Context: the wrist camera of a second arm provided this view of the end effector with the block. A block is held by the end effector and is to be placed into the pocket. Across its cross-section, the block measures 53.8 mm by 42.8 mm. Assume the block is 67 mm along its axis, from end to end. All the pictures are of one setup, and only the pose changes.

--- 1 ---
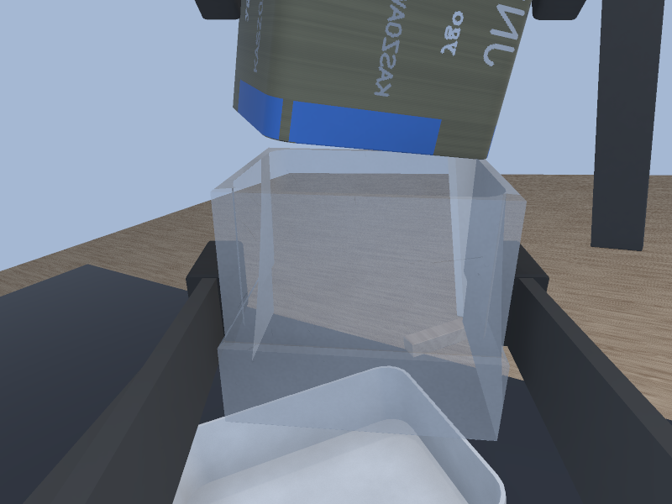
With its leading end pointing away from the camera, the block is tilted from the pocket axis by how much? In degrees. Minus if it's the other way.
0

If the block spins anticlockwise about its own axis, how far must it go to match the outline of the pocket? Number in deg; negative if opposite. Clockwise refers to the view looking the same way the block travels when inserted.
-27

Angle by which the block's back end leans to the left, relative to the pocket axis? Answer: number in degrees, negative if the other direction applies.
-9

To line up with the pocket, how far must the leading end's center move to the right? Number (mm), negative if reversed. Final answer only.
3.5

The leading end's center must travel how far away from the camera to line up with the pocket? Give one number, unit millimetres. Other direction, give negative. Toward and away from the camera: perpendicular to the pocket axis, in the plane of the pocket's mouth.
-6.9
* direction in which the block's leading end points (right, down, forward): [-0.16, 0.91, 0.38]

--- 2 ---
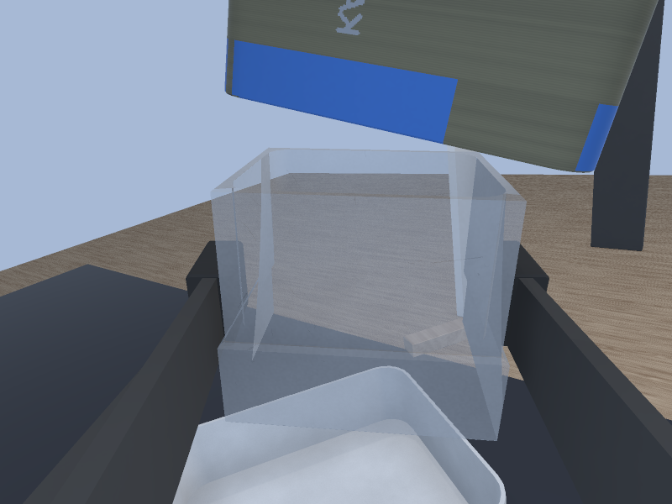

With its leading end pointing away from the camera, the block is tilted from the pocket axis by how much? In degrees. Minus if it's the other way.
1

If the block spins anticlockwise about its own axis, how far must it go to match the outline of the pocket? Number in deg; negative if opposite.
20

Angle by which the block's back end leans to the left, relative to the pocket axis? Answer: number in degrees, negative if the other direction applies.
-8

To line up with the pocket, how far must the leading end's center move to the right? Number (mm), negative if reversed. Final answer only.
-9.6

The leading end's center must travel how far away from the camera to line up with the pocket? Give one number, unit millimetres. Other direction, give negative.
27.4
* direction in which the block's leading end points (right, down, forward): [-0.15, 0.90, 0.40]

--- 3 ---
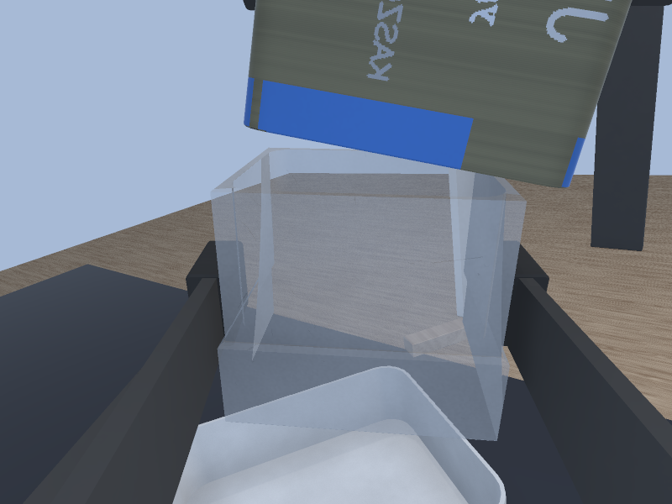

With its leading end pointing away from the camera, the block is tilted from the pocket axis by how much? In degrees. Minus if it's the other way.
-4

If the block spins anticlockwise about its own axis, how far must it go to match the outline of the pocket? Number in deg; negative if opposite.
4

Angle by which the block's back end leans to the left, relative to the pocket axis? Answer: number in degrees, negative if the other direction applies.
-9

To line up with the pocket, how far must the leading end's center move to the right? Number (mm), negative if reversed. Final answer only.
-7.3

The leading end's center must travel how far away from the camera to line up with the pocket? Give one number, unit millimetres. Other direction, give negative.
16.4
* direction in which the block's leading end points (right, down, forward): [-0.17, 0.93, 0.33]

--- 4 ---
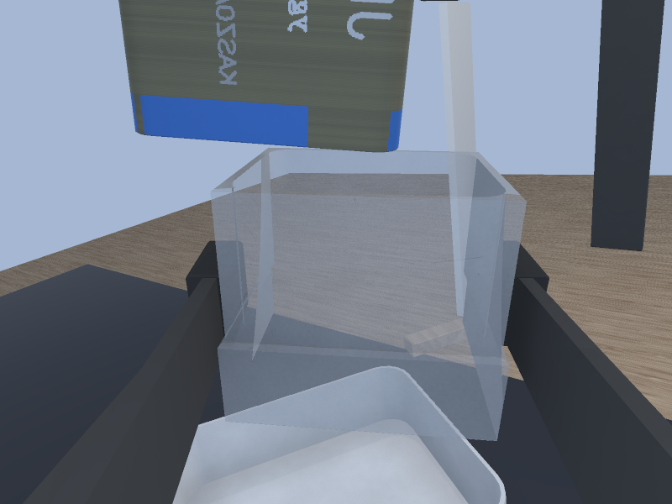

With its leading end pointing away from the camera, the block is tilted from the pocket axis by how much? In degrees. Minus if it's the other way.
3

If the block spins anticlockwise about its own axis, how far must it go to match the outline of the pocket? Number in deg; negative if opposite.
0

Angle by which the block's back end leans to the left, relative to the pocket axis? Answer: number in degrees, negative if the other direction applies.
-3

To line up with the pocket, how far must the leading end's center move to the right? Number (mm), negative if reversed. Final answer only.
20.3

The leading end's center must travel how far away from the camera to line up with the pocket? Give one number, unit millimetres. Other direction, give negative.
-3.0
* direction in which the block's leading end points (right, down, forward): [-0.05, 0.91, 0.42]

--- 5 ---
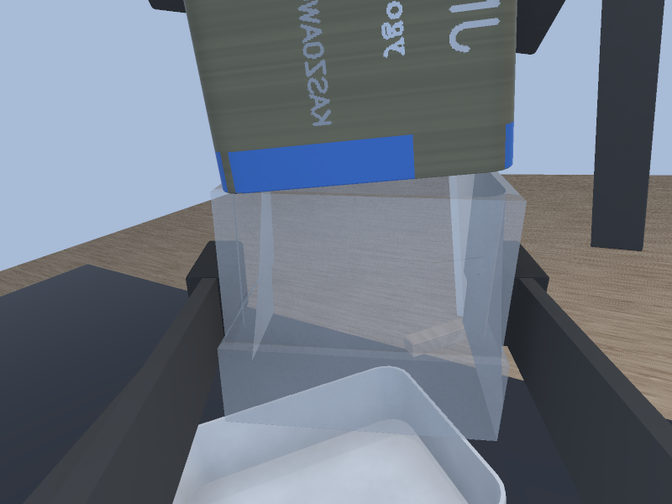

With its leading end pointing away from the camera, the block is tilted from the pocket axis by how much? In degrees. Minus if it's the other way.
0

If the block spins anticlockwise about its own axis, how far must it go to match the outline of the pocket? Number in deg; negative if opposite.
0

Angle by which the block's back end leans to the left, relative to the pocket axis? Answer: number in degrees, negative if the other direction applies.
7

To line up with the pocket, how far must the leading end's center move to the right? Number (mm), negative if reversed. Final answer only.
0.6

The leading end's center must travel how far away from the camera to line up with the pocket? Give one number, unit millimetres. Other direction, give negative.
8.3
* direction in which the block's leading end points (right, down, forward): [0.11, 0.92, 0.37]

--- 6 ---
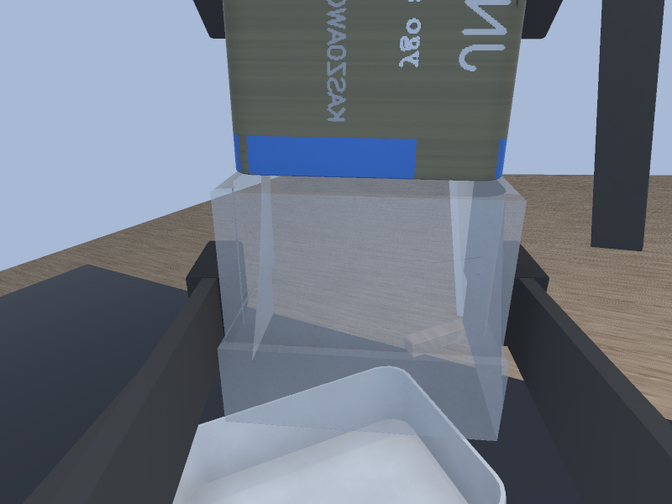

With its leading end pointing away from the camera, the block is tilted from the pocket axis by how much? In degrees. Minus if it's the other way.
0

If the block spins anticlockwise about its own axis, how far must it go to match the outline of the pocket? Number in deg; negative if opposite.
0

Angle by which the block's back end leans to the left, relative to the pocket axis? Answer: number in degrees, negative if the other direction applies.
0

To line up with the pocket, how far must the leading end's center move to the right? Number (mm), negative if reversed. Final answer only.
0.0

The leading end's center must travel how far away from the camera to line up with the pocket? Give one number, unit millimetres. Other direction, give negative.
0.0
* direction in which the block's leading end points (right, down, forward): [0.00, 0.93, 0.38]
